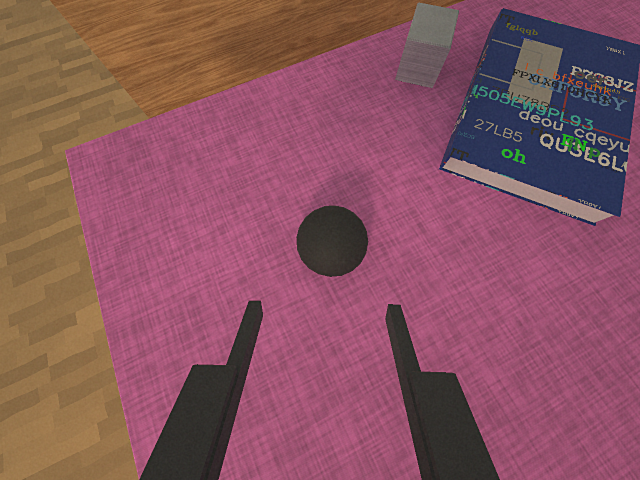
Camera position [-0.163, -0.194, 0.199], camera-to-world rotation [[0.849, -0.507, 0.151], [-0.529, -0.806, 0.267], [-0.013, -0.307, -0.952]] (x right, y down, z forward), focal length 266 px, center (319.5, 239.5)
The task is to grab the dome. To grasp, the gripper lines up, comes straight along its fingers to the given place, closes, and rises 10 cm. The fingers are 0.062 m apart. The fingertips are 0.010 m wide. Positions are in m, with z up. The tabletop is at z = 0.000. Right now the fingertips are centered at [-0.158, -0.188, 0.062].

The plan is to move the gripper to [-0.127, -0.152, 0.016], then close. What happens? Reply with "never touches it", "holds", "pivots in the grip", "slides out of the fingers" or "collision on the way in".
slides out of the fingers

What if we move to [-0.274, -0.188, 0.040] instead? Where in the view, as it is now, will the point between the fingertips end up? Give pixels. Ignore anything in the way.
[133, 434]

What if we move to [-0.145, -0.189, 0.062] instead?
[346, 297]

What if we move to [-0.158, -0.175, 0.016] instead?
[314, 297]

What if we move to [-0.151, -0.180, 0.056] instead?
[328, 290]

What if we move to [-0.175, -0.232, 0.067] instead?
[346, 421]

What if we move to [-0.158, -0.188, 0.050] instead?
[324, 310]

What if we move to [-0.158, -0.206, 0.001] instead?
[338, 337]
